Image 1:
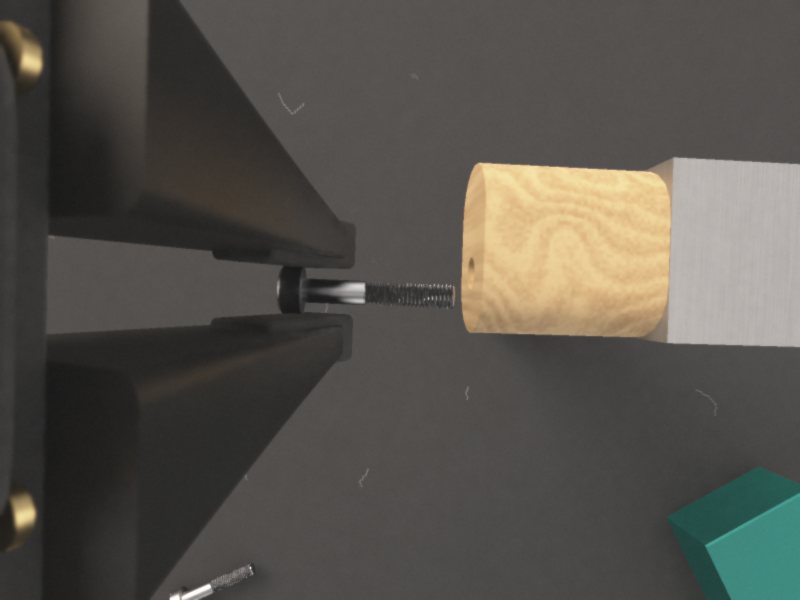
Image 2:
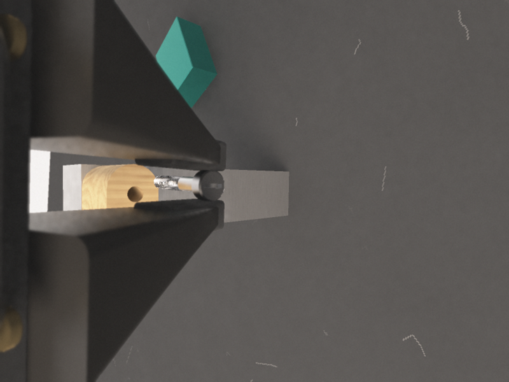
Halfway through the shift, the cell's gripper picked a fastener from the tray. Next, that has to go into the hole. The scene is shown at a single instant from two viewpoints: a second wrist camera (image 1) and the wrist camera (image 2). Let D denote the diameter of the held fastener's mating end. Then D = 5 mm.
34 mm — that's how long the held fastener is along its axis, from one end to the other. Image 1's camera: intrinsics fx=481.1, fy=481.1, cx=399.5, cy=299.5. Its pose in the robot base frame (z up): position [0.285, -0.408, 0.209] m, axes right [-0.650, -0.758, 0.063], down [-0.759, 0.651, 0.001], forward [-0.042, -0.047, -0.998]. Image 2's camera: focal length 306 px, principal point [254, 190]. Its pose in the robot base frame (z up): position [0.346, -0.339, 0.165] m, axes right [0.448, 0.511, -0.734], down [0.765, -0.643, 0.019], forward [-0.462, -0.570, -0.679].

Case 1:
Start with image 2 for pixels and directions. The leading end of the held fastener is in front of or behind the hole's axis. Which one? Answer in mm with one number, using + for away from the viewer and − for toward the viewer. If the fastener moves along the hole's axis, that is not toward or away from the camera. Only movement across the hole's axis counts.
8

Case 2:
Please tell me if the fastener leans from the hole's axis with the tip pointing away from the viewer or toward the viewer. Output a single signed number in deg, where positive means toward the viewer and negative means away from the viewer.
1
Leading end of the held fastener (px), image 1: [452, 297]
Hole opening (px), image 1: [470, 273]
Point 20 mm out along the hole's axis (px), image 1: [362, 269]
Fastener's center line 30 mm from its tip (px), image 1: [302, 290]
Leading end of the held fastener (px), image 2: [159, 182]
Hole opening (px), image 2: [135, 194]
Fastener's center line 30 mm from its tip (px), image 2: [204, 185]
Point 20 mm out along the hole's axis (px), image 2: [160, 197]
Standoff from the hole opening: 2 mm
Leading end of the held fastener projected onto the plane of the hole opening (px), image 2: [157, 181]
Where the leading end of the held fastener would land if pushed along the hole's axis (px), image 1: [461, 297]

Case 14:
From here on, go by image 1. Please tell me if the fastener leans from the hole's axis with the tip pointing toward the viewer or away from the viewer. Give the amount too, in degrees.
Toward, 1°
